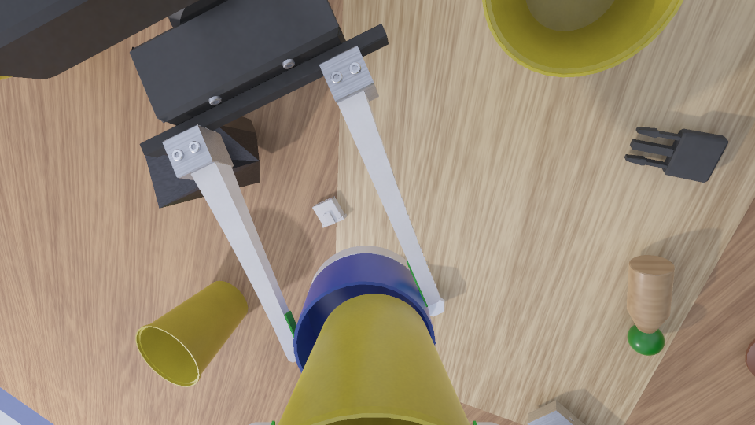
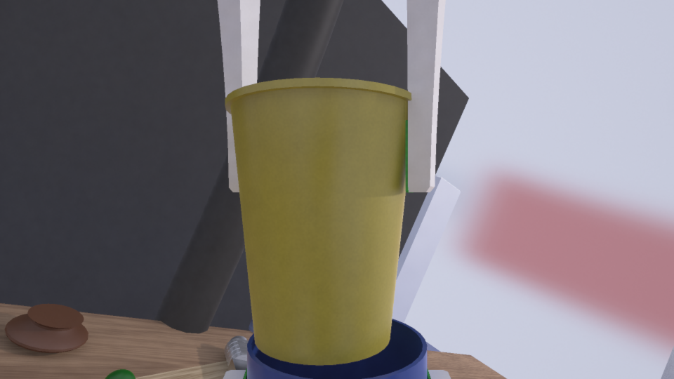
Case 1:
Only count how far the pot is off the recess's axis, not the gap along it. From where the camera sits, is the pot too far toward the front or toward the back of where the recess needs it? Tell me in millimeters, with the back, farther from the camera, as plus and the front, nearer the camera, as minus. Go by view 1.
-2.5 mm

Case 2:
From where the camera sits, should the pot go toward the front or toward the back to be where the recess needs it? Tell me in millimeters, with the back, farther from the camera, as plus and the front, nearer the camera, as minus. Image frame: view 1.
+2.5 mm

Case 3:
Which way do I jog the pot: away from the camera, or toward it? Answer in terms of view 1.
away

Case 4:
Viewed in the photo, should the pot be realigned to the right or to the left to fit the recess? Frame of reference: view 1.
Left

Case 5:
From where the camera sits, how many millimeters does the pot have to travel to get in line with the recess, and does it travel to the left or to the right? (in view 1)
3.8 mm, to the left

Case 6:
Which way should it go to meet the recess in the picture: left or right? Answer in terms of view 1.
Left
